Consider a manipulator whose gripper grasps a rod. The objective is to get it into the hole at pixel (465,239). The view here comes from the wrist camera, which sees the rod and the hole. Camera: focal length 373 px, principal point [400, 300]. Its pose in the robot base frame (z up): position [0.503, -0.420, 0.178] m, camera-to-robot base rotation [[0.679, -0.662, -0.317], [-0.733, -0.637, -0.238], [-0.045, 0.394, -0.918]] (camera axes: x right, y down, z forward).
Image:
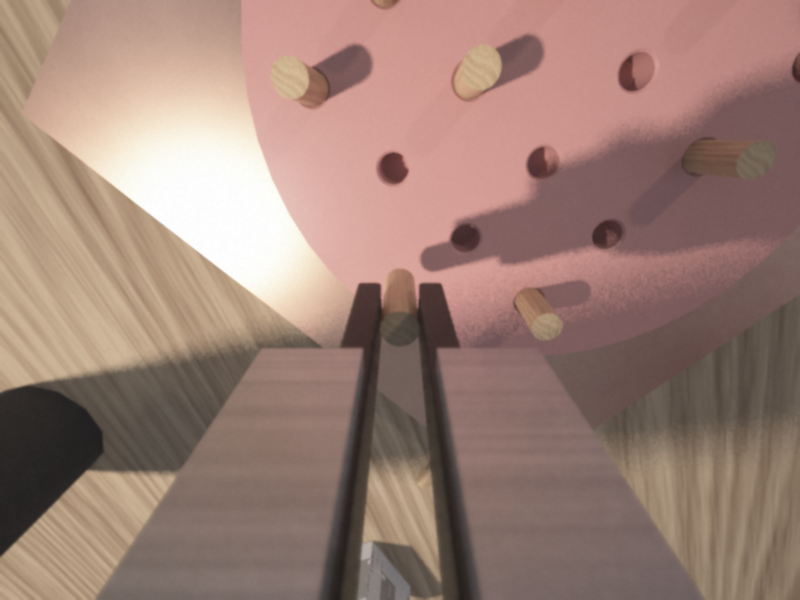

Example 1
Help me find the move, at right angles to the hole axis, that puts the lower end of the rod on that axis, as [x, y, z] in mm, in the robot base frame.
[24.2, -9.6, 0.0]

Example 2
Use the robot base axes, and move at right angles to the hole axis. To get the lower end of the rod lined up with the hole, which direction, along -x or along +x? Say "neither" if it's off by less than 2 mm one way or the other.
+x

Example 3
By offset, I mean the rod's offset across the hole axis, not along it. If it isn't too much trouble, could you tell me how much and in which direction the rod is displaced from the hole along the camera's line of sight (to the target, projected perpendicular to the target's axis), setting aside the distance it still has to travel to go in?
7.3 mm away from the camera

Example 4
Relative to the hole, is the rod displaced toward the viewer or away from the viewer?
Away from the viewer

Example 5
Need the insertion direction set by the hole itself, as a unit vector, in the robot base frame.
[0.00, 0.00, -1.00]
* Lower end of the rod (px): [399, 282]
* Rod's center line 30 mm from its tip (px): [399, 321]
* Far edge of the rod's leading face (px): [402, 296]
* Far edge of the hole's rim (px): [467, 252]
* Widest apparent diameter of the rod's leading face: 30 px
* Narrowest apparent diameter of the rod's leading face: 28 px
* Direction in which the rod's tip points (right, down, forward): [0.00, -0.39, 0.92]
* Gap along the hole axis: 16.4 mm
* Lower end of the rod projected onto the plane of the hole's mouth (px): [401, 267]
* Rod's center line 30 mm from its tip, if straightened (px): [394, 321]
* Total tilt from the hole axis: 3 degrees
